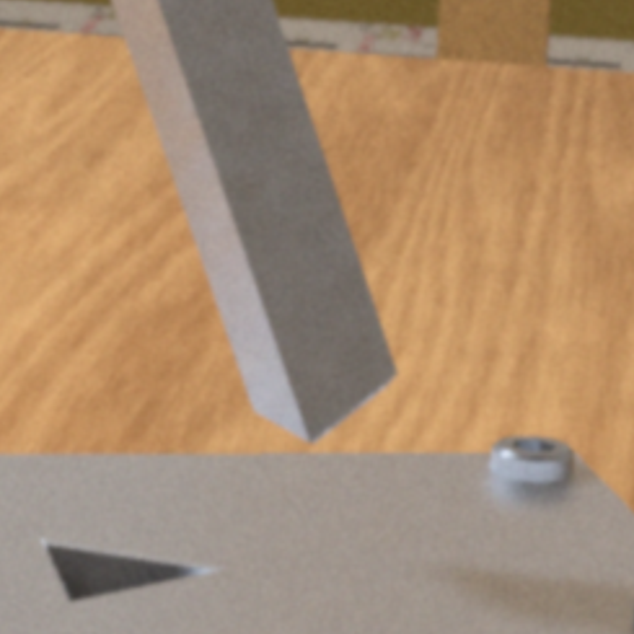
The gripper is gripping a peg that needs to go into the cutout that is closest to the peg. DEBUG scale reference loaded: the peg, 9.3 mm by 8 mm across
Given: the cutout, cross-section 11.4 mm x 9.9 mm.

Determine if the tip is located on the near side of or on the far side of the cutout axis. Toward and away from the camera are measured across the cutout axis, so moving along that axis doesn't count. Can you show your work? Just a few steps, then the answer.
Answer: Tip at (322, 415), cutout at (113, 569)
Gap along the axis ≈ 9.3 mm
Pushed straight in, it lands at (314, 563)
Its miss has a component of 15.8 px to the far side
Scale that way ≈ 5.06 px/mm
Offset = 15.8 / 5.06 = 3.1 mm
Answer: Far side
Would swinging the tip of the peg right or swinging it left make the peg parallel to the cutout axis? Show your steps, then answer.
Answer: Tip at (322, 415)
20 mm back along its center line: (218, 110)
If it were straight, that would be at (340, 88)
The difference has a component of 121.0 px left
At about 16.9 px/mm, that's 121.0 / 16.9 = 7.2 mm
Its top leans asin(7.2 / 20) = 21° that way, so its tip points right
Answer: Left
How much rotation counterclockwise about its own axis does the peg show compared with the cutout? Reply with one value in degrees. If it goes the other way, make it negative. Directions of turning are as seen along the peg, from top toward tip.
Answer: 10
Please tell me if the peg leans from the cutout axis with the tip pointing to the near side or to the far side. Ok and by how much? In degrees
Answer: Far side, 5°
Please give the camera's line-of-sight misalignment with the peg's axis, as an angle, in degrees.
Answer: 71°
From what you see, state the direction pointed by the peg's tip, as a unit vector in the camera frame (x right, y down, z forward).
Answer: [0.32, 0.93, 0.21]
